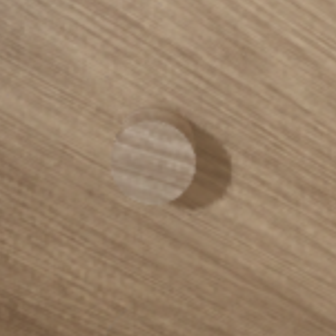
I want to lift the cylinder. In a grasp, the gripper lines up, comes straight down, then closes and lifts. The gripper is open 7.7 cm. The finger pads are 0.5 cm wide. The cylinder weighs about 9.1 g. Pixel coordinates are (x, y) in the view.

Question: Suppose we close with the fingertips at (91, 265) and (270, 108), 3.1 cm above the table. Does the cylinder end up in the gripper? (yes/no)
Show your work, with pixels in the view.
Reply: Way in: clear.
Between the pads: nothing. They close 0.5 cm short of it.
Answer: no
